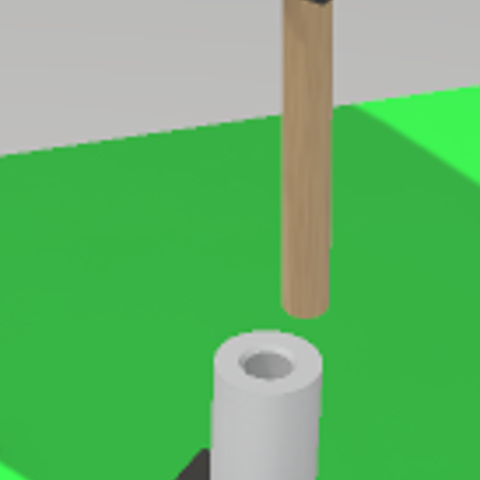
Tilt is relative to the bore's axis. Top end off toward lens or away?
toward
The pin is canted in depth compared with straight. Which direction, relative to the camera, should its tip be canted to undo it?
Toward the camera
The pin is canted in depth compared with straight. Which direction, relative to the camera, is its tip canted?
Away from the camera
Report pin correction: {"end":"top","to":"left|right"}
{"end":"top","to":"right"}
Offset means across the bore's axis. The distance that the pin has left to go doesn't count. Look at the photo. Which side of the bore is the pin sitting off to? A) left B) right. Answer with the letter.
B
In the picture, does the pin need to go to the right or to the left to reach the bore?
It needs to go to the left.
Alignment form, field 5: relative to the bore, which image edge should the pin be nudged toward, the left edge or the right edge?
Left edge
